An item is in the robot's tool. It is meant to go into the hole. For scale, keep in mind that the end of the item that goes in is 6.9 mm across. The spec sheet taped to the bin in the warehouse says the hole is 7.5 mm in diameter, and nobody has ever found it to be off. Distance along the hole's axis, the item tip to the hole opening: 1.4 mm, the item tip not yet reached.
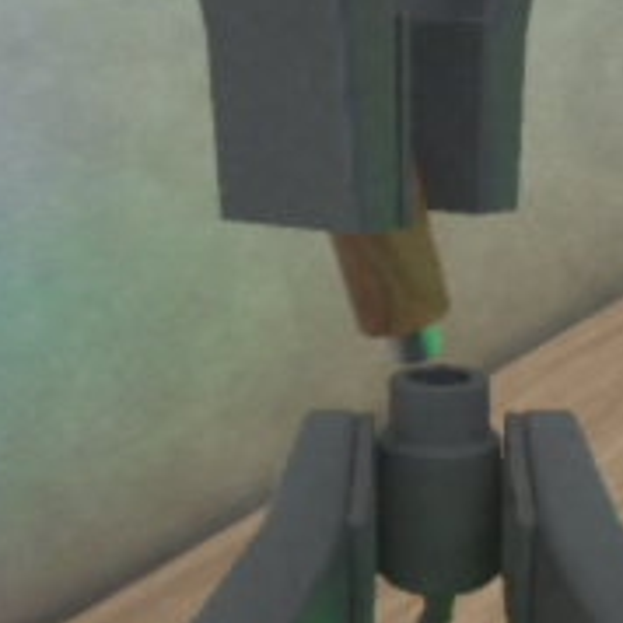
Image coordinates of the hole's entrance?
x=439, y=376

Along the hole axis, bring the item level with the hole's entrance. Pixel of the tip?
x=413, y=361

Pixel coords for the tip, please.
x=413, y=350

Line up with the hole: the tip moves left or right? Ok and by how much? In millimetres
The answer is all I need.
3.1 mm right

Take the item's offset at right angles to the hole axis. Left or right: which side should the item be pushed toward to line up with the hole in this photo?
right

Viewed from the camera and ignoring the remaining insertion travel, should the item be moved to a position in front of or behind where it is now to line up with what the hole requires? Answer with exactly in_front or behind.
in_front

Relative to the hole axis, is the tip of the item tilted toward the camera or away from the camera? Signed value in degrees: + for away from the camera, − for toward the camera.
+17.2

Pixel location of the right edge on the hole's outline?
x=471, y=376

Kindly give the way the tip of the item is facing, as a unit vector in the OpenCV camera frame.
[0.23, 0.90, 0.37]

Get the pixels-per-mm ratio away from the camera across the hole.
2.1

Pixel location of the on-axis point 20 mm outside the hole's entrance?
x=439, y=207

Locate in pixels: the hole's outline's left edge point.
x=407, y=376

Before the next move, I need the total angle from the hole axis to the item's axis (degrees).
21.7

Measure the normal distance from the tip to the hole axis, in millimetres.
7.8
